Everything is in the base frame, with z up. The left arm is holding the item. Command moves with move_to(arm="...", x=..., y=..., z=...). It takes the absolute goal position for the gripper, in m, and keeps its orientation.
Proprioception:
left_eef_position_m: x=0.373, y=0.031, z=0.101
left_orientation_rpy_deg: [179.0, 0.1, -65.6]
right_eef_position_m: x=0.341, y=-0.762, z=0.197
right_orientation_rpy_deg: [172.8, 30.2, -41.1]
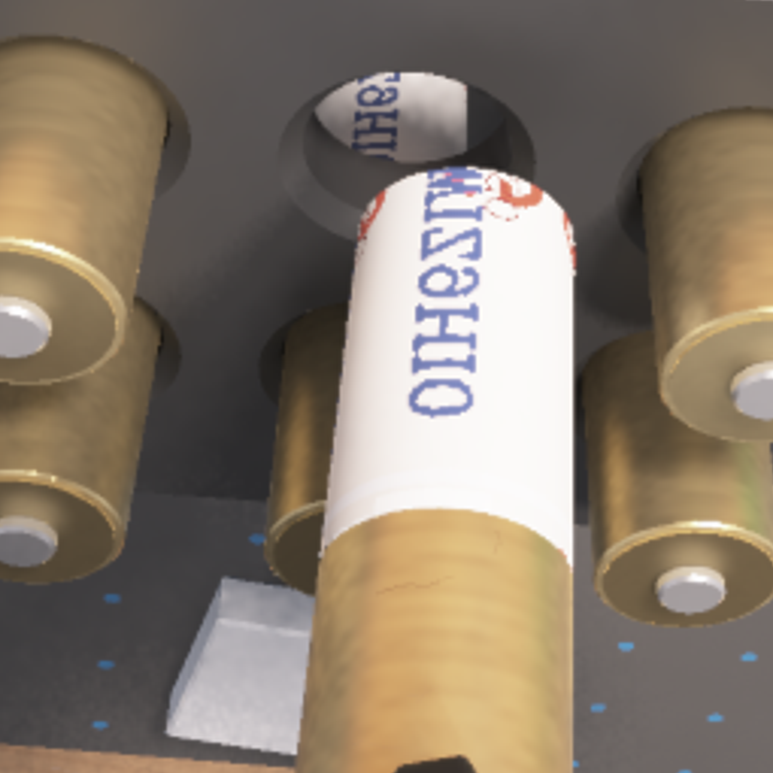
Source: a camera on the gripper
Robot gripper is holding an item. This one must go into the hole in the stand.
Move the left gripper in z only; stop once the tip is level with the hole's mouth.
move_to(arm="left", x=0.373, y=0.031, z=0.093)

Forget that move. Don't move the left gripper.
move_to(arm="left", x=0.373, y=0.031, z=0.101)
